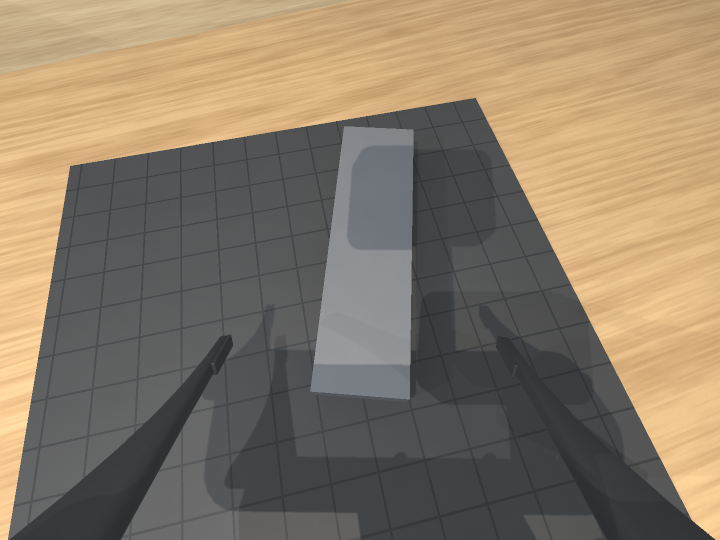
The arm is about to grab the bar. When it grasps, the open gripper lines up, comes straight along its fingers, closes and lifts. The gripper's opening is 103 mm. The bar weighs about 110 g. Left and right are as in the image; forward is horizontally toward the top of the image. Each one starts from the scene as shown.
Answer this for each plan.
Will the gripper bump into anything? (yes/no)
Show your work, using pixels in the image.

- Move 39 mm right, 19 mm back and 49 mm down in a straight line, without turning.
Path of the gripper's tip: (363, 340) to (442, 400)
Height above the table: 45 mm to -4 mm
After 48 mm, a finger hits the bar at (313, 393).
Answer: yes

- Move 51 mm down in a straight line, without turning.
Path of the gripper's tip: (363, 340) to (363, 362)
Height above the table: 45 mm to -6 mm
After 43 mm, a finger hits the table at (467, 364).
Answer: yes
